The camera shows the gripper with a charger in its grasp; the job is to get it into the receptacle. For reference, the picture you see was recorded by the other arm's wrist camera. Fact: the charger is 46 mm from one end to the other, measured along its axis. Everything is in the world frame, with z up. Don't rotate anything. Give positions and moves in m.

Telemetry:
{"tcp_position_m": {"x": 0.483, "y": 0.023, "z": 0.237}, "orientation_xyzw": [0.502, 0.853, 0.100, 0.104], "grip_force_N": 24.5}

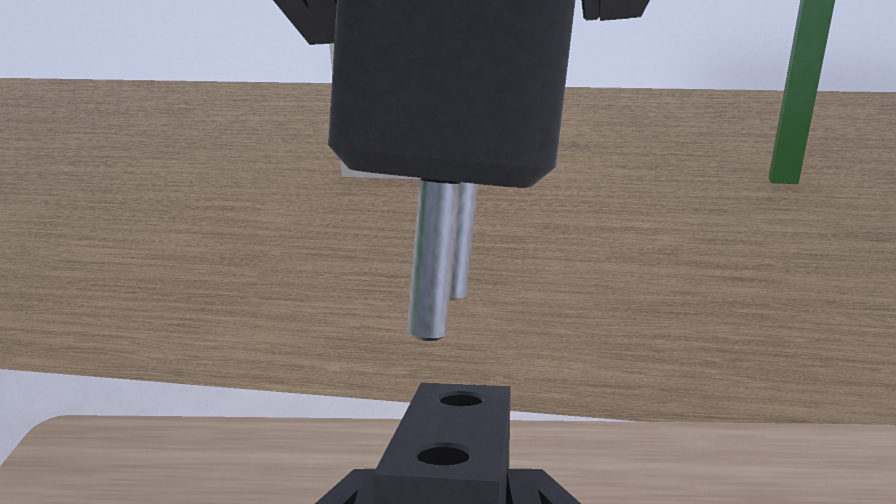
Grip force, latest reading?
24.5 N
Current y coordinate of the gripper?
0.023 m
